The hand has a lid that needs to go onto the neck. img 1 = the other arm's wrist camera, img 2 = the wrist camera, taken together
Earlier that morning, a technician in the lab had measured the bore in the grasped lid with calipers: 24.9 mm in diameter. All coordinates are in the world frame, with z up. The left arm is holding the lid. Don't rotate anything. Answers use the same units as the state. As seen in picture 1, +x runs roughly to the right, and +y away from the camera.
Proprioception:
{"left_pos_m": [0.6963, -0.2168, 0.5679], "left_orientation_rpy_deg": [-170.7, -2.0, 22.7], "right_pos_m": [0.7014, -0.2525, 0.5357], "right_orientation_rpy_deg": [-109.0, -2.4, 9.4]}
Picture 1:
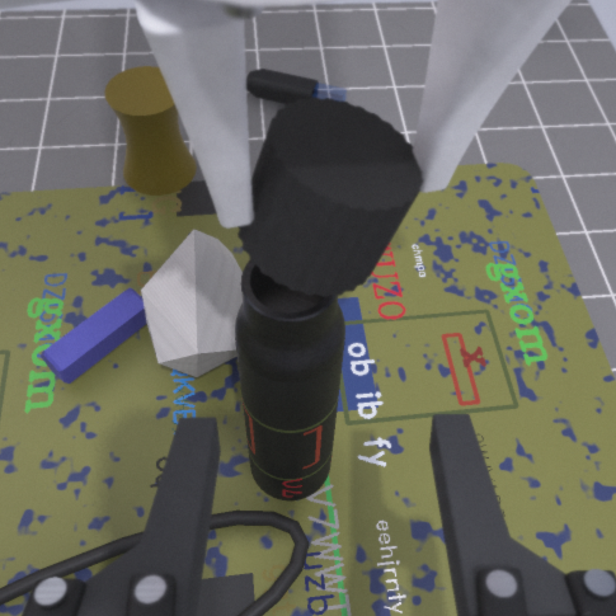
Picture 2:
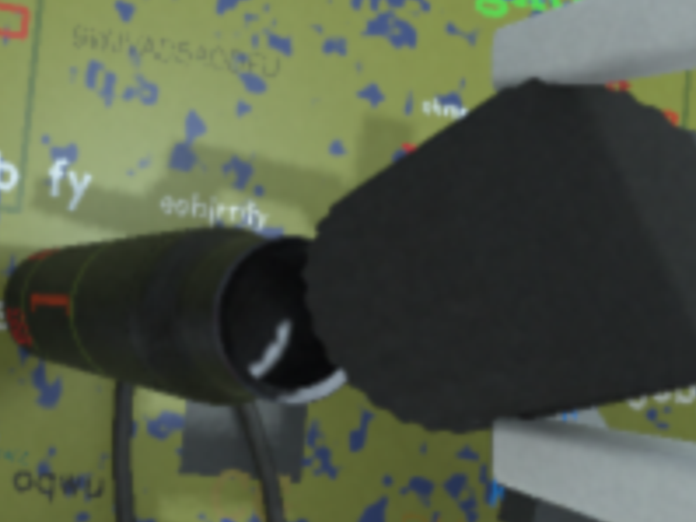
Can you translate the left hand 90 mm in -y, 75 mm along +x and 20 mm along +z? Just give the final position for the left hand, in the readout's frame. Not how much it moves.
[0.7713, -0.3068, 0.5879]

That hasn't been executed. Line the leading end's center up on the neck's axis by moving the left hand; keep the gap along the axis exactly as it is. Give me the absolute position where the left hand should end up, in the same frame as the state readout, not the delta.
[0.6919, -0.2134, 0.5679]
